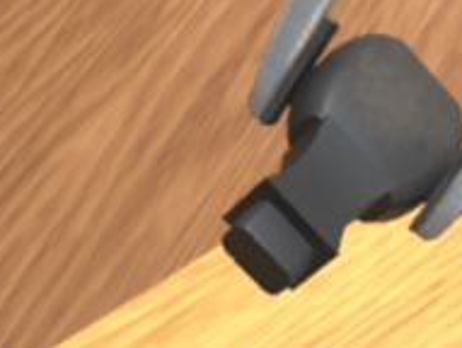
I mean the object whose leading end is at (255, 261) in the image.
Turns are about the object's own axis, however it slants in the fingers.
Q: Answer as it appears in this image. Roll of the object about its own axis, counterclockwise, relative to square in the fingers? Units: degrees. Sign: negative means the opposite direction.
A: -15
